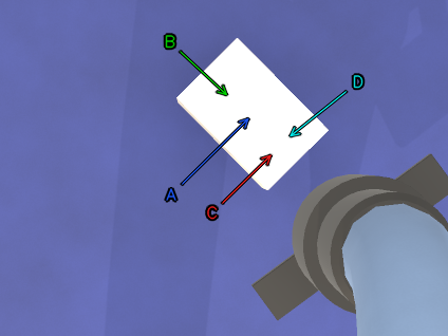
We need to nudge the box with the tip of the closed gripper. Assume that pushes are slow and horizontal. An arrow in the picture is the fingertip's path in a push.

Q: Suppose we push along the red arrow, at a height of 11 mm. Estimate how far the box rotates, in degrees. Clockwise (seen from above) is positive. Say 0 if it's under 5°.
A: -33
